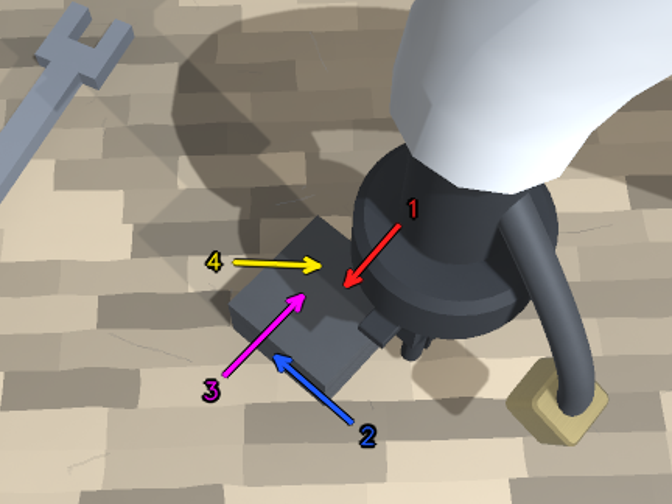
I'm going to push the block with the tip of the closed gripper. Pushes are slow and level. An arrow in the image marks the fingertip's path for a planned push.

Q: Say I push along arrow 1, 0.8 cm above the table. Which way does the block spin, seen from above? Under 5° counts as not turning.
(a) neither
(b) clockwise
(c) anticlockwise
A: a
